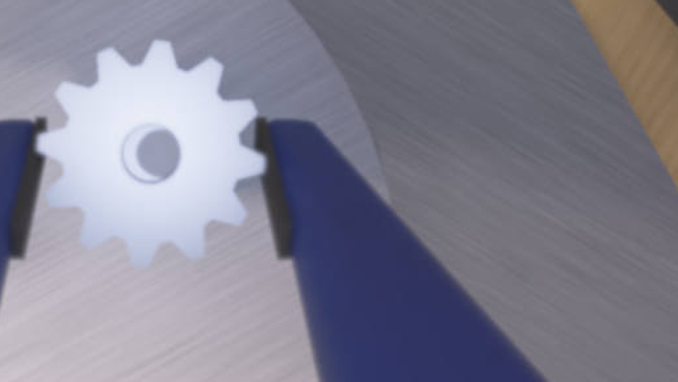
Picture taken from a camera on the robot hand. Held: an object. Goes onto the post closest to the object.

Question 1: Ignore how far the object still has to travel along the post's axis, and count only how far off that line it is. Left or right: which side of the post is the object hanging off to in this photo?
left
